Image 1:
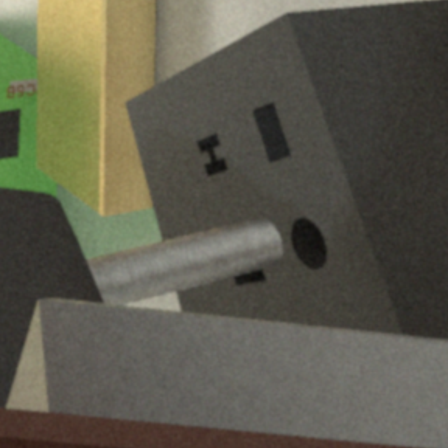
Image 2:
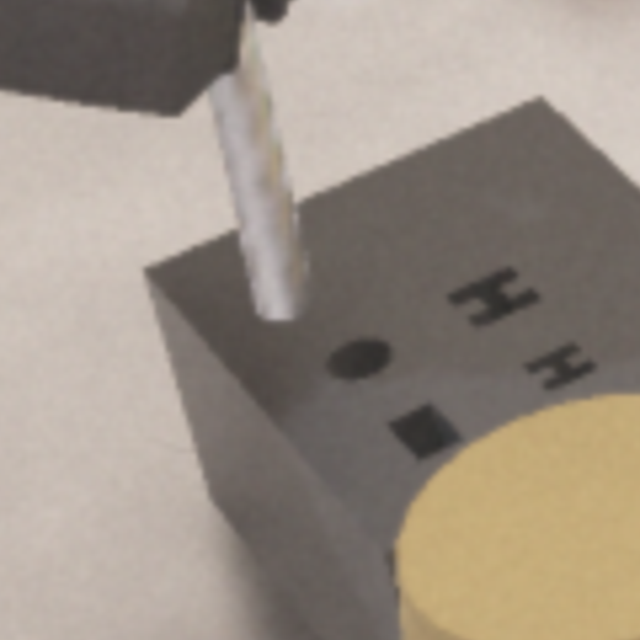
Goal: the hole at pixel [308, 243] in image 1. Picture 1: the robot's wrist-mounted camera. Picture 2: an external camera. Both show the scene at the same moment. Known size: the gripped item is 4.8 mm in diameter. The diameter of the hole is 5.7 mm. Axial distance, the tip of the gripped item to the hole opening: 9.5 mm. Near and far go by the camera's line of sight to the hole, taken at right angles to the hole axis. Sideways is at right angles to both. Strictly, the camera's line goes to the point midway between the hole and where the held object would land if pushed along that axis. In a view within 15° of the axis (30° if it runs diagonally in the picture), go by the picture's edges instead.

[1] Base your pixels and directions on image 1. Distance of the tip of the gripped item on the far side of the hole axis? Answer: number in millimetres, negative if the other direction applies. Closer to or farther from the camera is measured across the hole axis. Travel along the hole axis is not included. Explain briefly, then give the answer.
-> Image 1: leading end at (267, 241), hole at (308, 243)
Image 2: leading end at (286, 304), hole at (359, 359)
Let g be the gap along the axis, d the offset away from image 1's camera, and s the offset downward in image 1
s ≈ -1.1 mm
In image 1 it looks 4.0 mm out along the axis: 0.77 g + 0.64 d = 4.0
In image 2 it looks -4.6 mm across the axis (right is positive): 0.96 d - 0.29 s = -4.6
Solving: g = 9.5 mm, d = -5.1 mm
So: -5.1
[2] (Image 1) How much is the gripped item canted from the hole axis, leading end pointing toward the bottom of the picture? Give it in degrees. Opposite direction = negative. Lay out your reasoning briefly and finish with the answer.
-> Leading end at (267, 241)
20 mm back along its center line: (101, 282)
If it were straight, that would be at (104, 276)
The difference has a component of 5.8 px toward the bottom of the picture
At about 11.11 px/mm, that's 5.8 / 11.11 = 0.5 mm
Its tail end leans asin(0.5 / 20) = 1° that way, so its leading end points toward the top of the picture
So: -1
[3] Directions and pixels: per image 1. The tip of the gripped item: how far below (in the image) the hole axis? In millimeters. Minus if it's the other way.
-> -1.1
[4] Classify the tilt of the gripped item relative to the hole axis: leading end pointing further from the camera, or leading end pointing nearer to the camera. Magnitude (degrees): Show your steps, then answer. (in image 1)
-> Leading end at (267, 241)
20 mm back along its center line: (101, 282)
If it were straight, that would be at (104, 276)
The difference has a component of 4.2 px further from the camera
At about 4.77 px/mm, that's 4.2 / 4.77 = 0.9 mm
Its tail end leans asin(0.9 / 20) = 3° that way, so its leading end points nearer to the camera
So: nearer, 3 degrees
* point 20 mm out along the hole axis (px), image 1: (162, 275)
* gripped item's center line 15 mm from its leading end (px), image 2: (252, 155)
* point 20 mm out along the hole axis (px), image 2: (311, 172)
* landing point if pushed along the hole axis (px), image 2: (309, 391)
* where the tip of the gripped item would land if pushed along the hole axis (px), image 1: (335, 226)
